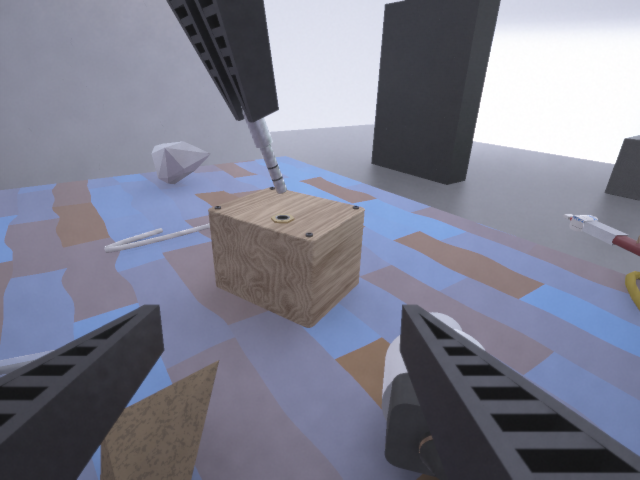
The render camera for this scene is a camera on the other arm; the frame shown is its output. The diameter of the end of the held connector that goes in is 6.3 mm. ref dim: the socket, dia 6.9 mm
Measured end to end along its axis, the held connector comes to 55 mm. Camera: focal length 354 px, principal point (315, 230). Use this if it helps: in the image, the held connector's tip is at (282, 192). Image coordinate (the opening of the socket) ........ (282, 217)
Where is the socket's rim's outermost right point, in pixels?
(288, 217)
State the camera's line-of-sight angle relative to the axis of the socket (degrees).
68.5°
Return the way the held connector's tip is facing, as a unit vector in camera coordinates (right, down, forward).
[0.27, 0.80, 0.53]
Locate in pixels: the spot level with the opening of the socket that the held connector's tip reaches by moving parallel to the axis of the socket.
(282, 218)
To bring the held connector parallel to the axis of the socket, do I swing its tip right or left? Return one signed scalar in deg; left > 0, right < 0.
18.0
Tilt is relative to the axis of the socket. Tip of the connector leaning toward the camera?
No
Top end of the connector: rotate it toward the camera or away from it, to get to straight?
Away
